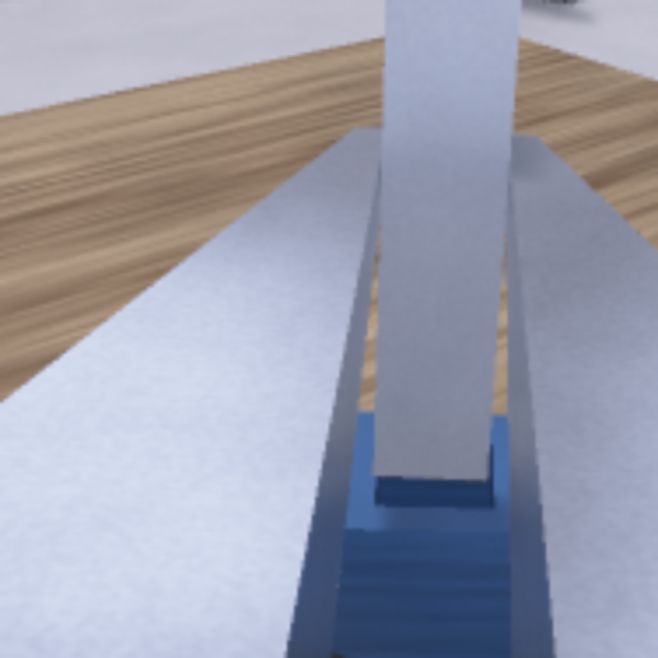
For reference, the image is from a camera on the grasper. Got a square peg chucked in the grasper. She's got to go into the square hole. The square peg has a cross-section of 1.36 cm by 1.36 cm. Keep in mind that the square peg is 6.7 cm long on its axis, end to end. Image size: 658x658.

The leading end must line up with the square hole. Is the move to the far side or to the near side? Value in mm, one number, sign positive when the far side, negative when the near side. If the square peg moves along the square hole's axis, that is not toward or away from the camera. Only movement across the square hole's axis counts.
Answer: 9
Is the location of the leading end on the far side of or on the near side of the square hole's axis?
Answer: near side
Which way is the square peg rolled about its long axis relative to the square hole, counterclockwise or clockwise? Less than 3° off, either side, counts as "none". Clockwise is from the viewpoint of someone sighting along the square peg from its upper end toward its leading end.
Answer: none
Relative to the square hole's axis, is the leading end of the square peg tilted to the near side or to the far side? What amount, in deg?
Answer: far side, 5°
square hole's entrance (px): [435, 474]
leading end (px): [431, 447]
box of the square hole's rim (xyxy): [373, 442, 494, 509]
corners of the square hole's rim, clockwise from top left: [380, 442], [492, 445], [494, 509], [373, 506]
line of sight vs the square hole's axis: 57°
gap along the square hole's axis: 10 mm
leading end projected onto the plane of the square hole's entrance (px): [429, 513]
